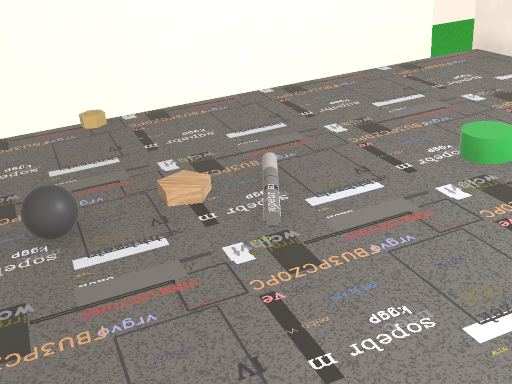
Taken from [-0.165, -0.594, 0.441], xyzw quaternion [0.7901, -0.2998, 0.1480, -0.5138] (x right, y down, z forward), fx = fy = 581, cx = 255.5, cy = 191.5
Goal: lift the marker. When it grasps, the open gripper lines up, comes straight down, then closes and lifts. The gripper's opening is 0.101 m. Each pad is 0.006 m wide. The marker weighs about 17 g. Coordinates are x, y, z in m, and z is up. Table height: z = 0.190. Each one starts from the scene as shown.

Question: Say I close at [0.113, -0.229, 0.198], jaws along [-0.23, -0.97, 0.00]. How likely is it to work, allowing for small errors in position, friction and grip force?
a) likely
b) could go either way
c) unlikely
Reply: c

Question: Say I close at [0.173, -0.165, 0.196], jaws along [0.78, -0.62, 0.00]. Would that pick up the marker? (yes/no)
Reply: yes

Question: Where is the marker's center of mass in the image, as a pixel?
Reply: [270, 185]

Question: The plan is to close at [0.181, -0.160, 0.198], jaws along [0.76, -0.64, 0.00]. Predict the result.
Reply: It's held firmly, and lifts cleanly.

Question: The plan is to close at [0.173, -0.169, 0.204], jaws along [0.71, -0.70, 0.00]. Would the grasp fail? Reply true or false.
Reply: true

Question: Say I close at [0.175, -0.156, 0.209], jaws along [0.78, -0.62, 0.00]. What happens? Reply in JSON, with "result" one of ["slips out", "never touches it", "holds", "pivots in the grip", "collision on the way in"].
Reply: {"result": "never touches it"}

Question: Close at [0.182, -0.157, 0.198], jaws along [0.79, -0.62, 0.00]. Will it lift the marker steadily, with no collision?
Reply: Yes

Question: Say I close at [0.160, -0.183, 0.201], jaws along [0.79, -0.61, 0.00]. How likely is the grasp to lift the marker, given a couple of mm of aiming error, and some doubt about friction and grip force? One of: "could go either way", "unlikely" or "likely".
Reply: could go either way

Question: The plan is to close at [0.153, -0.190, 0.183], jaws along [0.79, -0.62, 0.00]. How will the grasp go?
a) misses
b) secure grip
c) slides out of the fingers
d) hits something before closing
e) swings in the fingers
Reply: d
